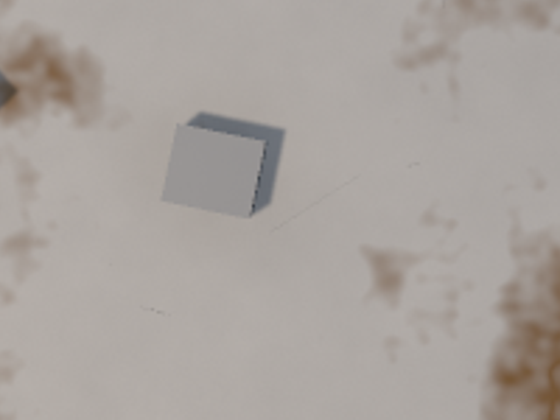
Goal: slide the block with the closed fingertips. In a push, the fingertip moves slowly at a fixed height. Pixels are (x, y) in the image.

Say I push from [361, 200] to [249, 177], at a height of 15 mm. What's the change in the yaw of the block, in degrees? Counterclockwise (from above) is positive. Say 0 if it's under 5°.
0

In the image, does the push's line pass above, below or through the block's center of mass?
Through it

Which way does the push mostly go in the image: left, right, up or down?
left
